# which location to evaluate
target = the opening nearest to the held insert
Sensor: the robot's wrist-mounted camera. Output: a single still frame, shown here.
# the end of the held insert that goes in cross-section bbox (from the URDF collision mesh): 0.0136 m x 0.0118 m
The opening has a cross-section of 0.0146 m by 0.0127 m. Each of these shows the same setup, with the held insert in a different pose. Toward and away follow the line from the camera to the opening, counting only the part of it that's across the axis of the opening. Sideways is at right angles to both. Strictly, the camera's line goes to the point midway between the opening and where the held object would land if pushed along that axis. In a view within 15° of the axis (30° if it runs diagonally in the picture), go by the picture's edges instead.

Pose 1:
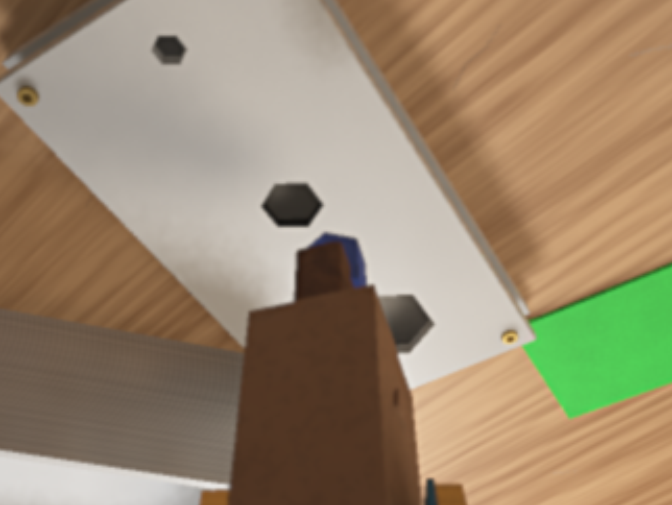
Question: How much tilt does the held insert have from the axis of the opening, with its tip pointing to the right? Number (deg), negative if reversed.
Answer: 1.4

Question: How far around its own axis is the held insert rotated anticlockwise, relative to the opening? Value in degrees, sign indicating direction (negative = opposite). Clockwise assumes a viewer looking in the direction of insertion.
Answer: -14.7

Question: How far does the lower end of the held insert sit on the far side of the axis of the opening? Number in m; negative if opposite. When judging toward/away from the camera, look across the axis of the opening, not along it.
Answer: -0.006

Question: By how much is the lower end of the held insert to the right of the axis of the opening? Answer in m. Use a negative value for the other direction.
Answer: 0.009

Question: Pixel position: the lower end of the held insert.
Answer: (333, 256)

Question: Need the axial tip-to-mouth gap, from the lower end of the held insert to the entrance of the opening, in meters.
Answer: 0.025 m

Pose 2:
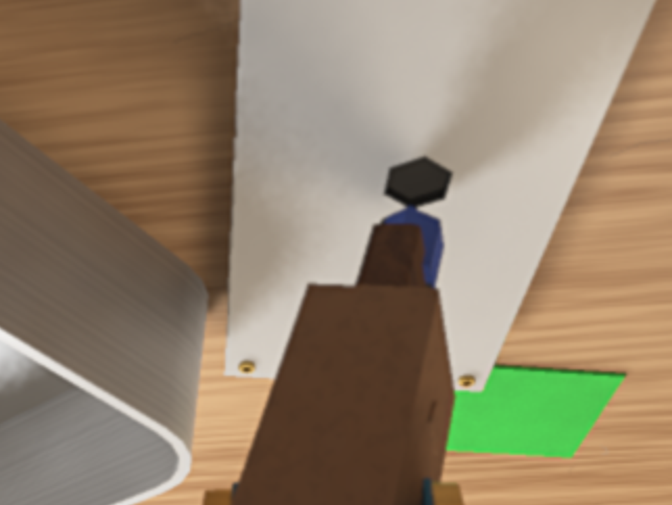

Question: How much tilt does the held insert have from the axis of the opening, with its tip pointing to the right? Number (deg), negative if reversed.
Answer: 13.6

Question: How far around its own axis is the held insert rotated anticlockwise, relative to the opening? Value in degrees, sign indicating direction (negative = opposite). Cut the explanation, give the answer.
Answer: 18.1

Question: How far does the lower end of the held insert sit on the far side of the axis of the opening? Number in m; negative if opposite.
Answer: 0.004

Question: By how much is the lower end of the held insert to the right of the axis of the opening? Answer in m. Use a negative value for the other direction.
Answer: -0.002

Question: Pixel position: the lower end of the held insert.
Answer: (413, 230)

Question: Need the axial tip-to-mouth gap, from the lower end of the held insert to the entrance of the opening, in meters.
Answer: 0.008 m

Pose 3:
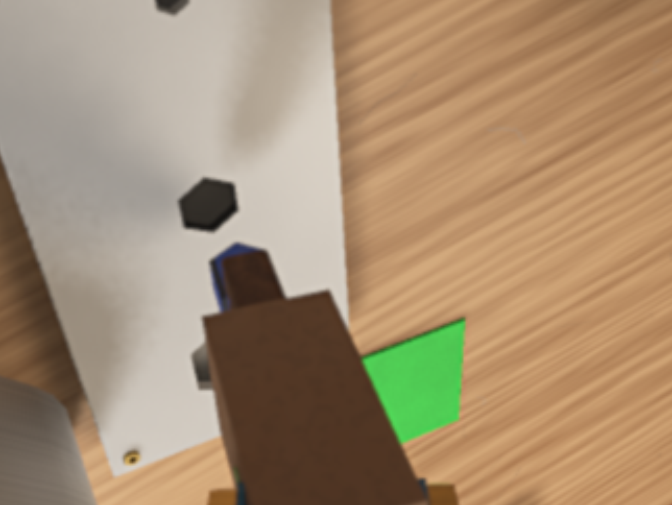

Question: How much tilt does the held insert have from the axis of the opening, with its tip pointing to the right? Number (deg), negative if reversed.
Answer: 8.4

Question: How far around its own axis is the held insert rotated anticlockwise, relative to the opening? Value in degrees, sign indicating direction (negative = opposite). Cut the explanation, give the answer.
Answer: -1.9

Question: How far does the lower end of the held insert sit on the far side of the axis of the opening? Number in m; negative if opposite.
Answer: 0.005

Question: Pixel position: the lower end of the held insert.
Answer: (238, 267)

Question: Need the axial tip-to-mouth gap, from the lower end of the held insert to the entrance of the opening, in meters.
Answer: 0.016 m
